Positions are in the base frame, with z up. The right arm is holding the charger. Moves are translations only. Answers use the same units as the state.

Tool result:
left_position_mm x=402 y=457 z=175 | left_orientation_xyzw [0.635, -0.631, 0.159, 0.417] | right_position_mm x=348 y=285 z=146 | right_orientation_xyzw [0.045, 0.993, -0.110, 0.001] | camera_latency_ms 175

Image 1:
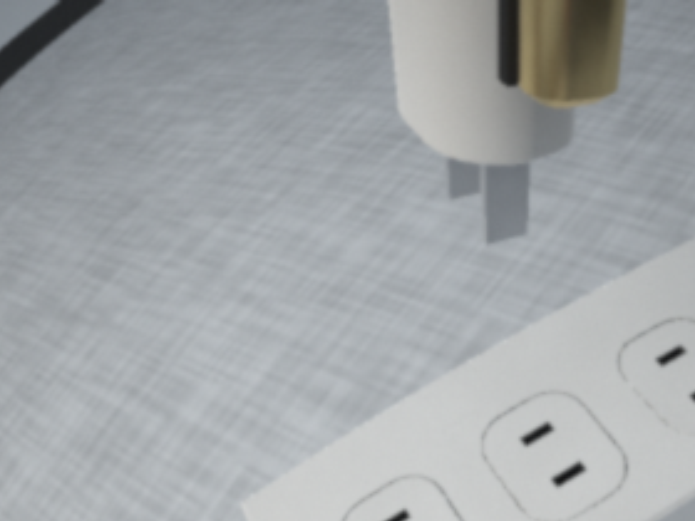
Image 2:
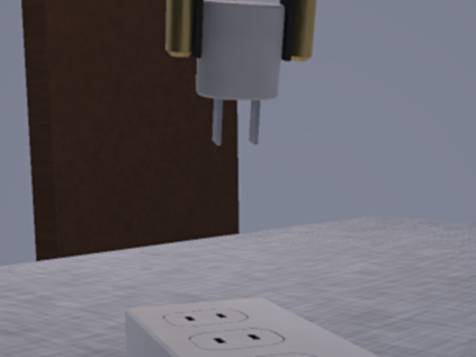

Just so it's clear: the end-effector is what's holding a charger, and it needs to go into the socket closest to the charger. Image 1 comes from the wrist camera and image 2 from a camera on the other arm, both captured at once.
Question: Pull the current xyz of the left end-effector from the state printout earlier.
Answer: x=402 y=457 z=175

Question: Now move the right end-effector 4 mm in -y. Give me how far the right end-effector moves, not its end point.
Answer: x=0 y=-4 z=0
